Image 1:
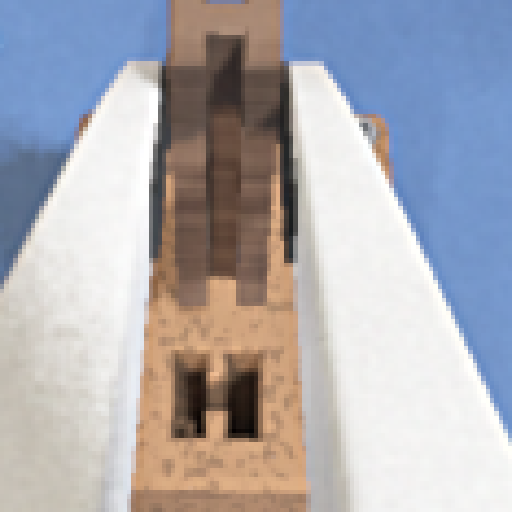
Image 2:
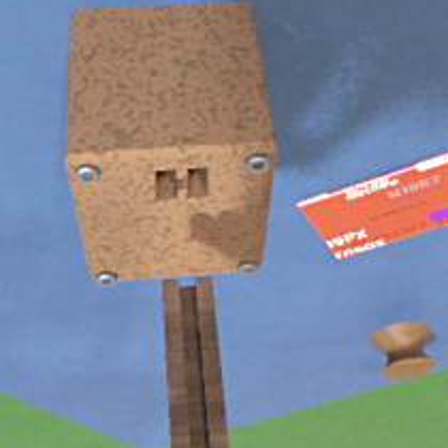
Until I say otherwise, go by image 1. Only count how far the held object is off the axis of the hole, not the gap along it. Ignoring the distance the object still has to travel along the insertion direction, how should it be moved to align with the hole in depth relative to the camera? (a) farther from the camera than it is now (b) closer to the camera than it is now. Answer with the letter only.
b
